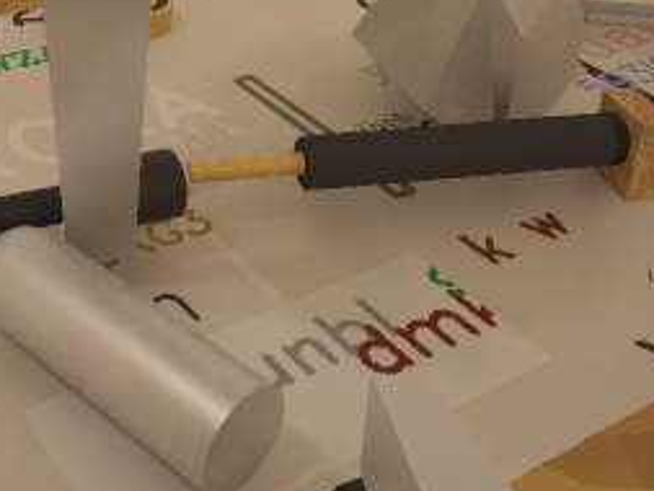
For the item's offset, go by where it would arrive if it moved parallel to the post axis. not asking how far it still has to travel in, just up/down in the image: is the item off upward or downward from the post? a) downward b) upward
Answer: a
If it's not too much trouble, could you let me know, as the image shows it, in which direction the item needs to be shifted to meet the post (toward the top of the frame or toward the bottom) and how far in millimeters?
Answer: Toward the top of the frame, 2.1 mm
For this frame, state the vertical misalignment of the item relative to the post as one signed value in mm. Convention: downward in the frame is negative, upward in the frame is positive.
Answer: -2.1 mm
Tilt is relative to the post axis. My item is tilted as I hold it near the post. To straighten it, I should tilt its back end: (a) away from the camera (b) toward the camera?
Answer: a
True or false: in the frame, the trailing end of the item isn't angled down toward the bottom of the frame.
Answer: False
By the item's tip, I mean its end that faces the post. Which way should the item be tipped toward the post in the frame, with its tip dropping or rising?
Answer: dropping
